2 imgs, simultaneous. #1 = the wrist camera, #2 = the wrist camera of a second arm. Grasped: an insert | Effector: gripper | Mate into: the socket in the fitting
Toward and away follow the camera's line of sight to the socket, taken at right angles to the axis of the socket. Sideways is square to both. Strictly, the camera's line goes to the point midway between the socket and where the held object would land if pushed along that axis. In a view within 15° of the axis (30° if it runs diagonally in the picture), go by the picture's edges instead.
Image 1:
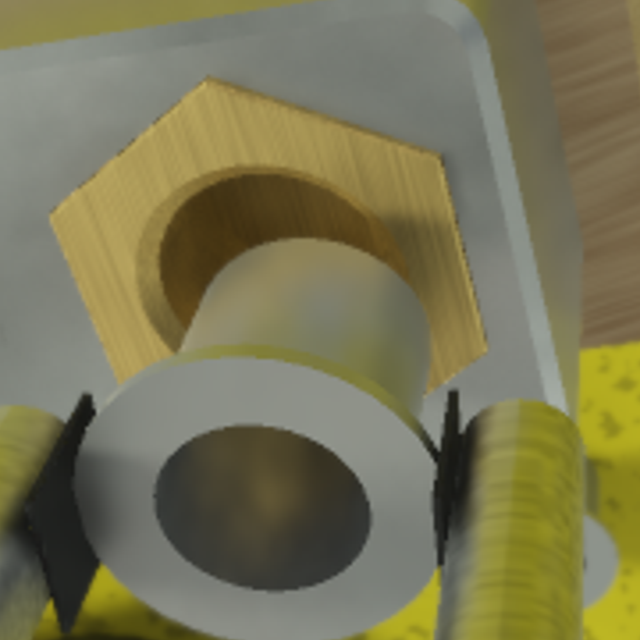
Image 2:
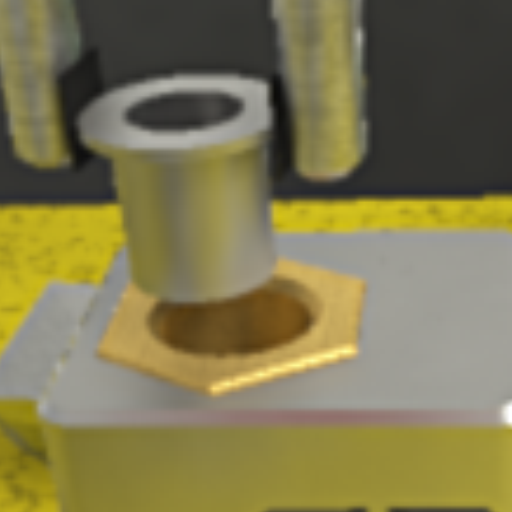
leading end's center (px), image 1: (316, 339)
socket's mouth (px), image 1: (274, 288)
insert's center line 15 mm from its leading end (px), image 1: (289, 425)
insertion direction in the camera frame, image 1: [-0.01, -0.53, 0.85]
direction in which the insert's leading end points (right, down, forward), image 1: [-0.01, -0.53, 0.85]
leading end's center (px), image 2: (203, 268)
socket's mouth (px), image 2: (235, 313)
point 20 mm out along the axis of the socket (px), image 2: (223, 203)
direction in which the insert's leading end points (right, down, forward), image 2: [0.05, 0.85, 0.53]
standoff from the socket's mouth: 7 mm
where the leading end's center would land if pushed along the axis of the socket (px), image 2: (208, 305)
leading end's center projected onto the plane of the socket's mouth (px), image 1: (326, 304)
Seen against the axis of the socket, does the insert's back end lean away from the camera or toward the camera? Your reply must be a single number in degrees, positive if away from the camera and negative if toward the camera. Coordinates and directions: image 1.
0.0
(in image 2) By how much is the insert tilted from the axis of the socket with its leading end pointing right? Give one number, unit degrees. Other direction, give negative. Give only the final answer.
0.0
